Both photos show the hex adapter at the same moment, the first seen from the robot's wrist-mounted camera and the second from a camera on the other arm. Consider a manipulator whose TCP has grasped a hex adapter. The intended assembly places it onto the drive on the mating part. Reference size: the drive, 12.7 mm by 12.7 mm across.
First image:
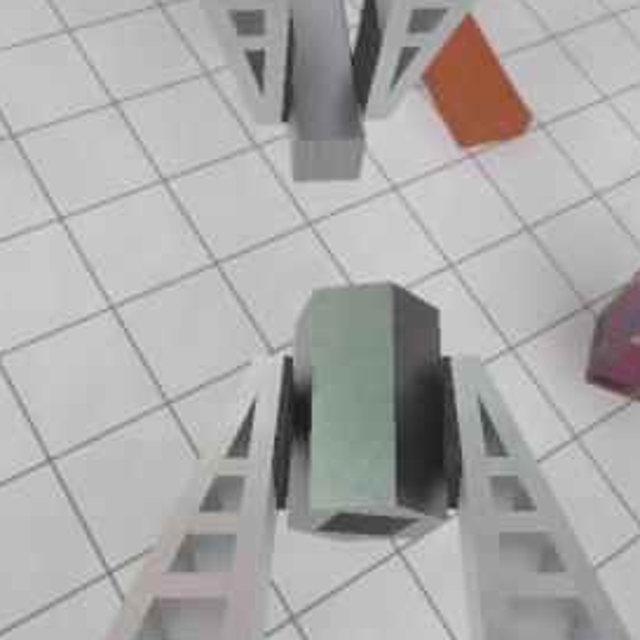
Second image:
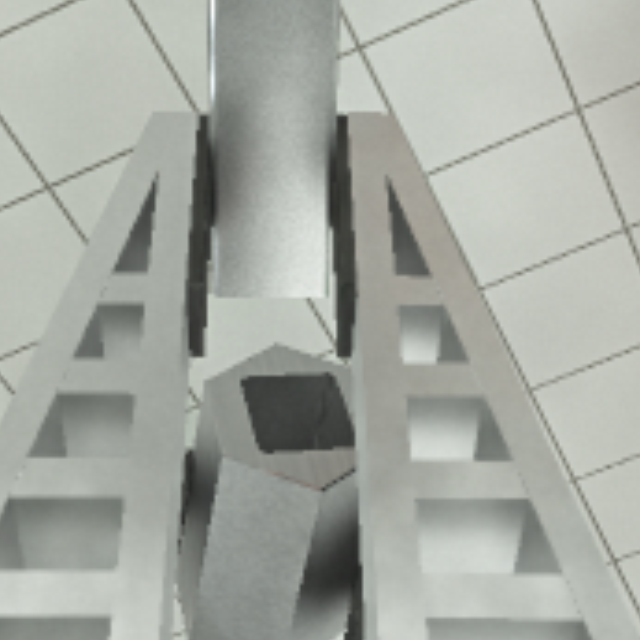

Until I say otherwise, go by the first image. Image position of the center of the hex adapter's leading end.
(366, 314)
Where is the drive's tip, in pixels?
(328, 161)
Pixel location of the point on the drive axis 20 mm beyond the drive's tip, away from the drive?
(342, 256)
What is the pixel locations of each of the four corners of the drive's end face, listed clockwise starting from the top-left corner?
(295, 141), (367, 138), (359, 179), (292, 182)
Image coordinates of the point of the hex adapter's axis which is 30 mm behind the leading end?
(366, 480)
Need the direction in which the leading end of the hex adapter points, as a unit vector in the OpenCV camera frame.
[0.00, -0.91, 0.42]
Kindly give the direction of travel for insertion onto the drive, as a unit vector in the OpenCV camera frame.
[-0.14, -0.92, 0.38]
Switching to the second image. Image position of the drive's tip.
(271, 259)
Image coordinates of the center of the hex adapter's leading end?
(298, 411)
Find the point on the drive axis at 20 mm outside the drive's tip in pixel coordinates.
(270, 387)
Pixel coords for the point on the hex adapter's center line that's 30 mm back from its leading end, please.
(265, 566)
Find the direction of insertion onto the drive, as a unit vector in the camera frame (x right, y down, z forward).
[0.01, -0.84, -0.55]
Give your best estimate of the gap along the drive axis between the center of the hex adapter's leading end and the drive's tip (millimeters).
29 mm
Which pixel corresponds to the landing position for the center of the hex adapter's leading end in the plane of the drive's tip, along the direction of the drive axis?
(302, 233)
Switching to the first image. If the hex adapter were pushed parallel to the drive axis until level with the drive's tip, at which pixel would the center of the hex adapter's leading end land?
(345, 175)
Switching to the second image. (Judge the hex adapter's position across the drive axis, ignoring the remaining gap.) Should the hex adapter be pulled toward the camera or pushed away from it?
pulled
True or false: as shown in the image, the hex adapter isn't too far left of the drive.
True
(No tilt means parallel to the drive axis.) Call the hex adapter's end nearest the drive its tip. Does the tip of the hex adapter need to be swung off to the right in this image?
No.
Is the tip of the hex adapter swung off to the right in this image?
Yes.
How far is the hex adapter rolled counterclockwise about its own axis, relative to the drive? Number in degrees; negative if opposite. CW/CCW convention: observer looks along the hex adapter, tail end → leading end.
-12
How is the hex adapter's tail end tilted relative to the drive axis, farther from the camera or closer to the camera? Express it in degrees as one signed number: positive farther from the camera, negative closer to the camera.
-2
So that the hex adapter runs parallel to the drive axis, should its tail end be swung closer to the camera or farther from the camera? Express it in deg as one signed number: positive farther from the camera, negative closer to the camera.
+2
